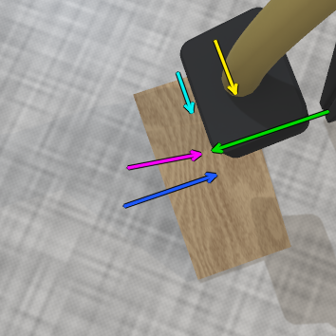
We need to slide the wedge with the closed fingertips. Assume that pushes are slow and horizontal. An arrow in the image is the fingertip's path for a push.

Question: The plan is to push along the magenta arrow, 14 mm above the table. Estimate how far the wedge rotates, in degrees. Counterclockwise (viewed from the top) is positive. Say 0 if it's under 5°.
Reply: 0

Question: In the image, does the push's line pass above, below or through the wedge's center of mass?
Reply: Through it

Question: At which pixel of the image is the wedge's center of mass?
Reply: (207, 152)

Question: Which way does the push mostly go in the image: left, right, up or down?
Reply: right

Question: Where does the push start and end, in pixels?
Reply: From (128, 167) to (199, 154)
